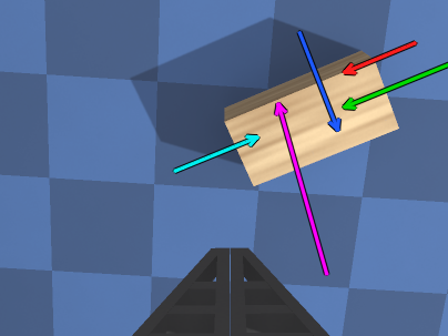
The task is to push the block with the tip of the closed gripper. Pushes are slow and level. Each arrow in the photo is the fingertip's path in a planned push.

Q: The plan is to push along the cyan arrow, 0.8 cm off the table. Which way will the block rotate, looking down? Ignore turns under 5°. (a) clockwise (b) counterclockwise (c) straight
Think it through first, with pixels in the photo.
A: The push goes from (175, 170) to (256, 137).
In the photo, it goes mostly right.
The center of mass is at (308, 117).
The push's line passes through the center of mass.
Pushing right, through the center of mass, slides it with almost no turn.
Answer: c
